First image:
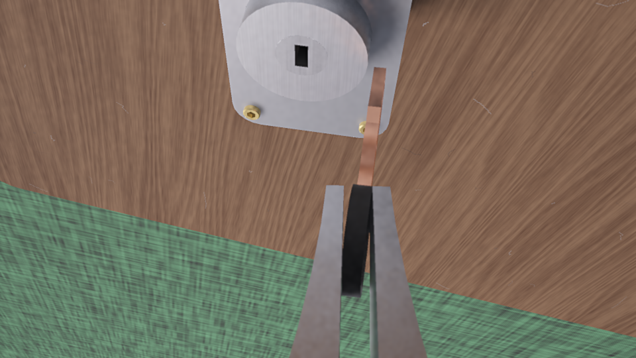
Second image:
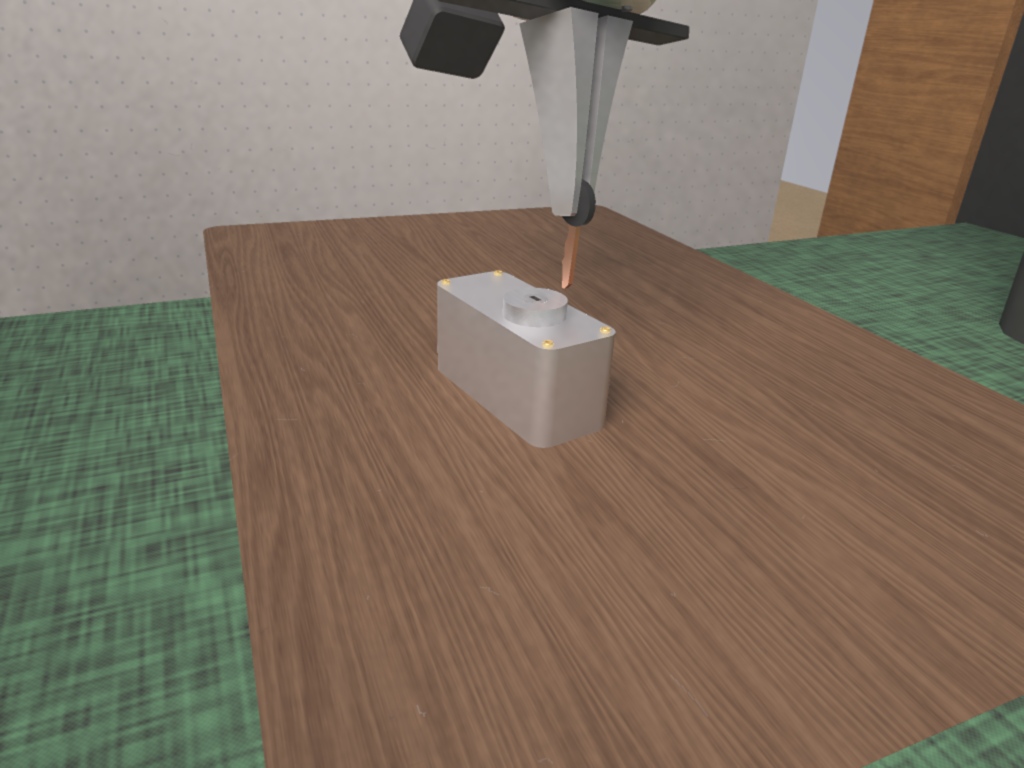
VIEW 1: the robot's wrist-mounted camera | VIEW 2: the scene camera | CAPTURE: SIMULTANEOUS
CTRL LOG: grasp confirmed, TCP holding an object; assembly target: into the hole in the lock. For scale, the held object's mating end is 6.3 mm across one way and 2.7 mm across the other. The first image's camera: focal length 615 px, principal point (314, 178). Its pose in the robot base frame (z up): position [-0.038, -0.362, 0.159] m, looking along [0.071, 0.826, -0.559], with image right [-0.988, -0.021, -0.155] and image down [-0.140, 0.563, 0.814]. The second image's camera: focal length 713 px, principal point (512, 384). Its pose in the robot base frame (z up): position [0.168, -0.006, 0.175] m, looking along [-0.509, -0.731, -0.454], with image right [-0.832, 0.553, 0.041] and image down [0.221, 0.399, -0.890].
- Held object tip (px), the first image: (380, 70)
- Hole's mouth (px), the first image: (301, 56)
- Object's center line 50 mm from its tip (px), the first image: (351, 281)
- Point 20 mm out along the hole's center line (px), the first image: (285, 122)
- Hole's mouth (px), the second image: (535, 298)
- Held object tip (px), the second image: (565, 287)
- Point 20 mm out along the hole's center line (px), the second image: (537, 257)
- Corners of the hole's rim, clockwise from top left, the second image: (528, 296), (534, 295), (542, 300), (536, 301)
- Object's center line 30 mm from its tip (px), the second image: (573, 227)
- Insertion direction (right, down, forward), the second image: [-0.04, 0.89, 0.45]
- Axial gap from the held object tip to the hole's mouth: 2 mm
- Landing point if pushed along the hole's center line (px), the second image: (564, 291)
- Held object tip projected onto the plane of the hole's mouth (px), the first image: (381, 63)

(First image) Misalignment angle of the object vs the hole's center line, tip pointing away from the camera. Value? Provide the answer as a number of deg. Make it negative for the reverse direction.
-5

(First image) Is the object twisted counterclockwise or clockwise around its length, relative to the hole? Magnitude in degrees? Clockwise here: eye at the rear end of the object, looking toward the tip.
Counterclockwise, 4°

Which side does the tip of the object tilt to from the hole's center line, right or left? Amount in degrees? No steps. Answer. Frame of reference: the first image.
0°

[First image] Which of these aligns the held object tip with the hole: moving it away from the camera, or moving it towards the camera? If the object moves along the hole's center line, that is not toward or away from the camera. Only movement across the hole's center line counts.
Away

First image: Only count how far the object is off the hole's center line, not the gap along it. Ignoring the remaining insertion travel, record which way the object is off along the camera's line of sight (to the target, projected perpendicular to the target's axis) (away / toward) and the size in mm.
Toward, 2 mm

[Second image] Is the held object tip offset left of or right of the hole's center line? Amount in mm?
Right, 14 mm

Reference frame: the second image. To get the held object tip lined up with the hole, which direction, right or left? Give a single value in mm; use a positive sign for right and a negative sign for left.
-14
